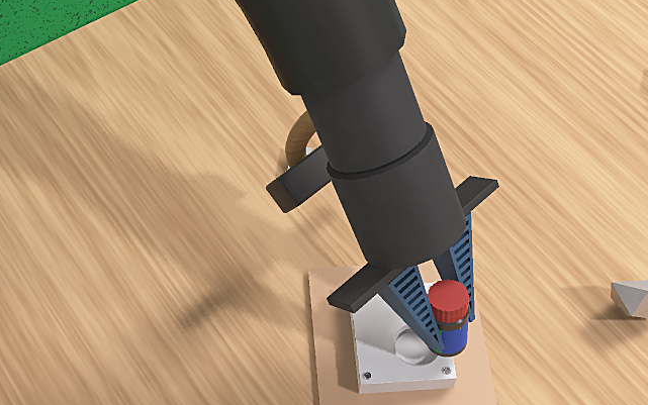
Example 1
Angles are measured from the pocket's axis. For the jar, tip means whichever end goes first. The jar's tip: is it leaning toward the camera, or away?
toward

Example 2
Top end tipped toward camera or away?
away

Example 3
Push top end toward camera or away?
toward

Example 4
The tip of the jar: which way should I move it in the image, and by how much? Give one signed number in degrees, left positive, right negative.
8°

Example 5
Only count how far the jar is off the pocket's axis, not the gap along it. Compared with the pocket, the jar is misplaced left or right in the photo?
Right

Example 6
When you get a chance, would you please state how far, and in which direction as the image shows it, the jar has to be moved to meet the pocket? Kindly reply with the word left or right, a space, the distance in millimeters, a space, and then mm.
left 18.9 mm
